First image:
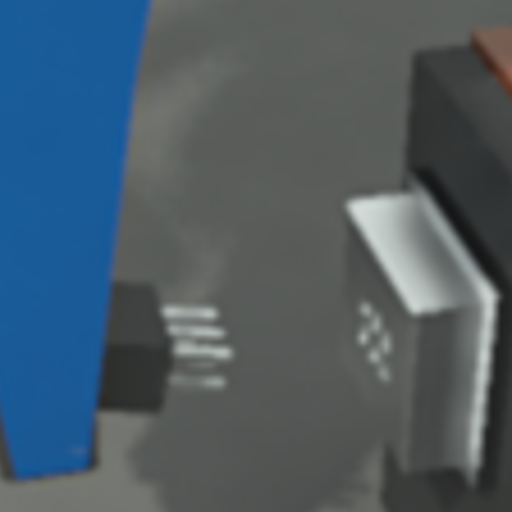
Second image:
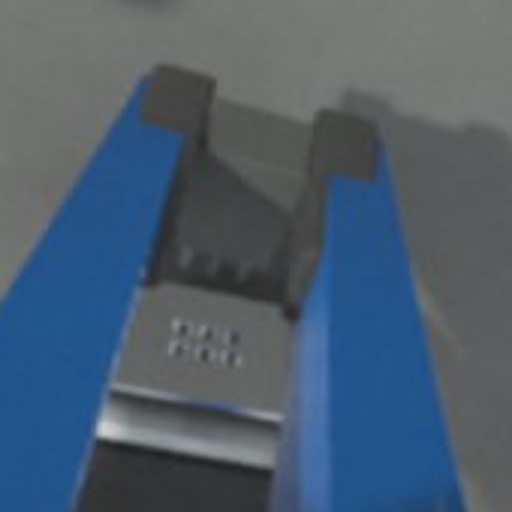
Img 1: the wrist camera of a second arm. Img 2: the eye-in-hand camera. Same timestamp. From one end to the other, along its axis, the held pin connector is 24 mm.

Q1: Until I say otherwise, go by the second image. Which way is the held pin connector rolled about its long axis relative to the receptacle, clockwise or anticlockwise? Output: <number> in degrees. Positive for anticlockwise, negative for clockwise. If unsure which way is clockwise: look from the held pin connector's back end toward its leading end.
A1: -1.9

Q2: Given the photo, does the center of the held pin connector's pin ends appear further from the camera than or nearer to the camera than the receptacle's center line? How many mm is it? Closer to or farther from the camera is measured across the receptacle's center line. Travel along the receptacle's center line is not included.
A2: nearer, 2.5 mm

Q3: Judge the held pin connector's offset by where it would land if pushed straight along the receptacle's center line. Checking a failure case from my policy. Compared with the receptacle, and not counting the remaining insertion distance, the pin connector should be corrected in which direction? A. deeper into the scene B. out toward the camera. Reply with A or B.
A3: A

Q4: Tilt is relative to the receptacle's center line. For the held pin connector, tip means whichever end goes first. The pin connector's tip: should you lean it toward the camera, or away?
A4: toward

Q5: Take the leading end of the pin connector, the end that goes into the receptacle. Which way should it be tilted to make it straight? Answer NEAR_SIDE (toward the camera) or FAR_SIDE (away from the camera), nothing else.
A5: NEAR_SIDE

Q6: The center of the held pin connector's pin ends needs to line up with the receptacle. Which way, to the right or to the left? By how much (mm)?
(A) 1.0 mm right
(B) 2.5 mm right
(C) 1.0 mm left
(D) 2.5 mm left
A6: B

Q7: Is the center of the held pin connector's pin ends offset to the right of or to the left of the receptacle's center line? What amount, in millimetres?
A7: left, 2.5 mm

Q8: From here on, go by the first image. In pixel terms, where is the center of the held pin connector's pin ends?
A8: (218, 352)

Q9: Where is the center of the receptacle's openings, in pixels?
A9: (374, 335)

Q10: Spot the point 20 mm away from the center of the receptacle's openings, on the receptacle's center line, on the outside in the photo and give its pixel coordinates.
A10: (184, 359)

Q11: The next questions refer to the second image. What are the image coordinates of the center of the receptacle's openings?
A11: (207, 343)

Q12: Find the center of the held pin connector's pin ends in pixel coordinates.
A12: (213, 259)

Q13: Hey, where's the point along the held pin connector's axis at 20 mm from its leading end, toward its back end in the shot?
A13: (253, 157)

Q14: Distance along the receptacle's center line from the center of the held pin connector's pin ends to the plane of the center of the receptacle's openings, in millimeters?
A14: 17.1 mm

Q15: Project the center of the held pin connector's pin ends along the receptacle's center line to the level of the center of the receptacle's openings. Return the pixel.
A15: (184, 352)

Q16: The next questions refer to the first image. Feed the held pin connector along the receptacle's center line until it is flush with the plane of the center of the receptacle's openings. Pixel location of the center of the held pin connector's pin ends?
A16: (383, 331)

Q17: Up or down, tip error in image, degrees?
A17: Down 9.9°

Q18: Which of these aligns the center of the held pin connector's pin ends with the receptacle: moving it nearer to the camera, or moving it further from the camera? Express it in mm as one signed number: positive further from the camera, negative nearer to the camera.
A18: 3.5

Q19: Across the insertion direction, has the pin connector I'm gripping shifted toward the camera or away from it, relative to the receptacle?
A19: It has shifted toward the camera.

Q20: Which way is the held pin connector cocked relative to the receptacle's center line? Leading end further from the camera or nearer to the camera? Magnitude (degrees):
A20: further, 5.2°

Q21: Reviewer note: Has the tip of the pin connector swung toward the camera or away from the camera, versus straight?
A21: The tip has swung 5.2° away from the camera.
